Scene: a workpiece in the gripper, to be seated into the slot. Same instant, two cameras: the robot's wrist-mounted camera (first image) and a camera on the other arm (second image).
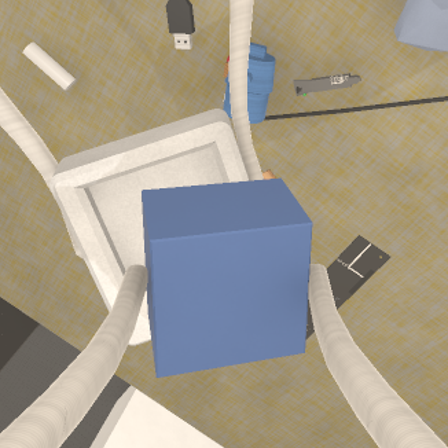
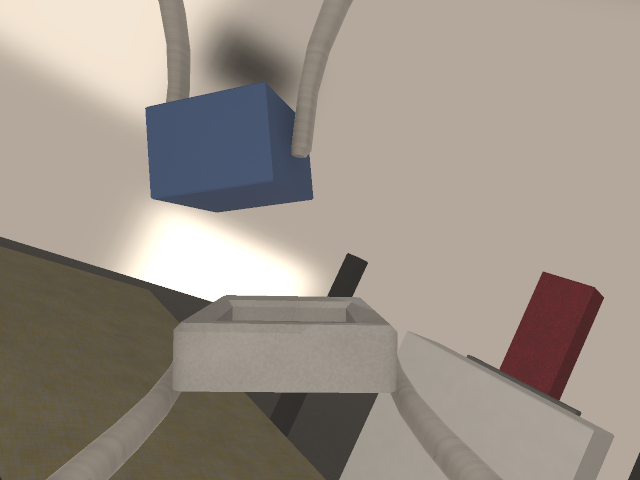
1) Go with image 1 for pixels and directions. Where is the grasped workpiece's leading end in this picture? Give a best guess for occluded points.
[213, 245]
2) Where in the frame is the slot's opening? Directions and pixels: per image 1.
[170, 226]
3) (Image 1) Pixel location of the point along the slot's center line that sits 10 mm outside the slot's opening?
[169, 242]
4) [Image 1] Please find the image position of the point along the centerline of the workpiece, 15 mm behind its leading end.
[225, 277]
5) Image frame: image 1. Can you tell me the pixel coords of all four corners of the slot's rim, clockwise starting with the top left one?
[82, 191], [211, 149], [250, 258], [131, 298]
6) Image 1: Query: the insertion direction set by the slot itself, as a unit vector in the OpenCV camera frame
[-0.16, -0.33, 0.93]
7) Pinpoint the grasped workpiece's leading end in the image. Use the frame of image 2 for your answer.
[240, 199]
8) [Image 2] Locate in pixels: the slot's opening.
[287, 309]
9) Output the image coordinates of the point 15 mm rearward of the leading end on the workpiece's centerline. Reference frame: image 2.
[236, 148]
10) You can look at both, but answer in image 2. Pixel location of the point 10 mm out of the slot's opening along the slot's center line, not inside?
[288, 276]
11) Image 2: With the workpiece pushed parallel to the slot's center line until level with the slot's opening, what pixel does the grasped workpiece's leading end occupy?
[237, 312]
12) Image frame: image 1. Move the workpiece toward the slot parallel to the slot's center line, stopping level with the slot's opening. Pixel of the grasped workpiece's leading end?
[207, 193]
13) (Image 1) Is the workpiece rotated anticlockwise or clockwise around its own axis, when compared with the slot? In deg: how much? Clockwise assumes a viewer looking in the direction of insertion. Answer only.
18° clockwise
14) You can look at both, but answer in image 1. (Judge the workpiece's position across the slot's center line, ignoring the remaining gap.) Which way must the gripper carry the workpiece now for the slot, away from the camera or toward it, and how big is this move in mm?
Away from the camera, 10.4 mm.
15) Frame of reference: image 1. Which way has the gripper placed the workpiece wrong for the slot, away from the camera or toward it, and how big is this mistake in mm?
Toward the camera, 10.4 mm.
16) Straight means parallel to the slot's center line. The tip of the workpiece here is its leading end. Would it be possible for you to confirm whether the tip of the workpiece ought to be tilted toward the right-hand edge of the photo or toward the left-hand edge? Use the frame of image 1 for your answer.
It ought to be tilted toward the right-hand edge.
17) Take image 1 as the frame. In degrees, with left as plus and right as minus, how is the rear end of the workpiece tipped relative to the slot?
-7°
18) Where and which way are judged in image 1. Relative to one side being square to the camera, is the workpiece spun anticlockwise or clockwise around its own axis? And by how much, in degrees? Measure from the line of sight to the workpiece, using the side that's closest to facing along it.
17° clockwise
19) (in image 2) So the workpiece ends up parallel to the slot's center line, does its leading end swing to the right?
no
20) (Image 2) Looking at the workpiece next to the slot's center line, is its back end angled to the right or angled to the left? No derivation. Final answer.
left
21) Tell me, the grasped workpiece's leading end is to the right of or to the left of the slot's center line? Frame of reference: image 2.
left
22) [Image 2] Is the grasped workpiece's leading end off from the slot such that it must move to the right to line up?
yes
